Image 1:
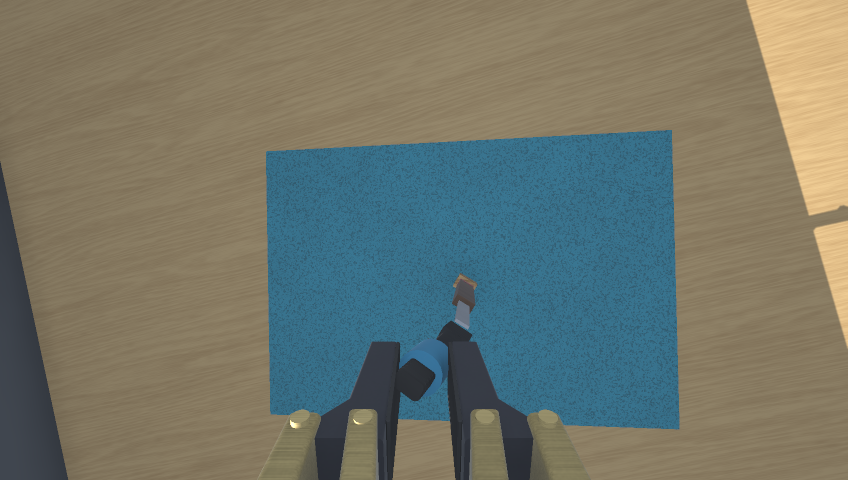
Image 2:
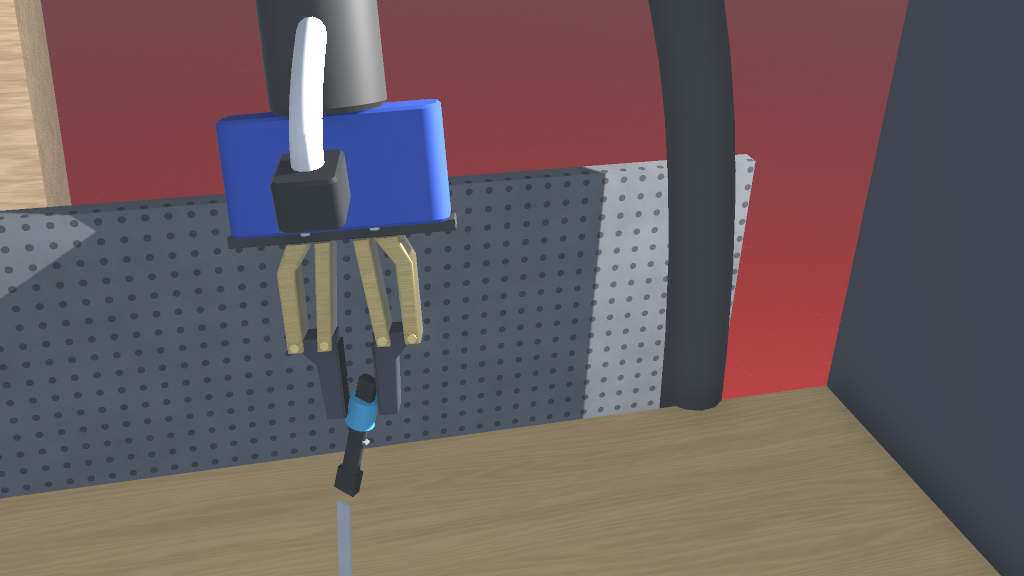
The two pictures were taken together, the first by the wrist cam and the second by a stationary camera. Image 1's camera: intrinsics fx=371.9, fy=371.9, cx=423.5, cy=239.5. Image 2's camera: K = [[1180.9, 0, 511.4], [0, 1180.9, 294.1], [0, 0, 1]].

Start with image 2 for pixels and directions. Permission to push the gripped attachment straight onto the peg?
Not yet. Swing the gripped attachment's back end 10 deg to the left and 2 deg further from the camera, pivoting on its leading end. Shift the gripped attachment 1.9 mm to the left and 2.6 mm nearer to the camera. Then guide it straight on.

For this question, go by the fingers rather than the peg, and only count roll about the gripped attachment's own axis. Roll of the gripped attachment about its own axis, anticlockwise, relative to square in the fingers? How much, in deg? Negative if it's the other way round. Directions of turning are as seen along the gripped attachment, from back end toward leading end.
-31
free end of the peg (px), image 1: [461, 324]
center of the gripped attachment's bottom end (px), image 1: [458, 332]
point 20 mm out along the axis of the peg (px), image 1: [461, 333]
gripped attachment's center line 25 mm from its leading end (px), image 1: [446, 345]
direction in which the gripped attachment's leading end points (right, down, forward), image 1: [0.29, 0.03, 0.96]
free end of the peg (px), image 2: [343, 503]
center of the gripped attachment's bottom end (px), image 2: [346, 489]
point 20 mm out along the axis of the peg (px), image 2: [342, 474]
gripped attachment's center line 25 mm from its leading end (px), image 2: [353, 453]
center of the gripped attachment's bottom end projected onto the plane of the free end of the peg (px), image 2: [346, 500]
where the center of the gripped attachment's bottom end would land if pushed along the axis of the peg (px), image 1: [458, 329]

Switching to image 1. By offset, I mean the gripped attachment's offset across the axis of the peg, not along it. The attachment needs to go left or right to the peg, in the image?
Right

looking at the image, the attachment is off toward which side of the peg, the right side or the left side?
the left side
